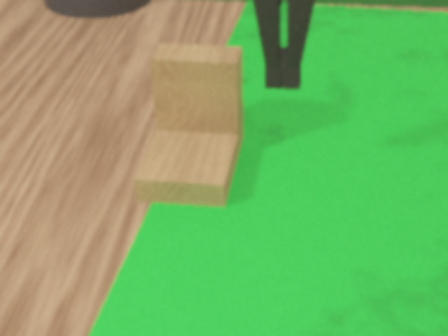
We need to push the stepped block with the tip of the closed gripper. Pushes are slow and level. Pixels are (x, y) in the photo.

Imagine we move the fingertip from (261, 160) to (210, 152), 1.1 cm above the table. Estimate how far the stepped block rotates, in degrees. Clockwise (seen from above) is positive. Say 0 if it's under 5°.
19
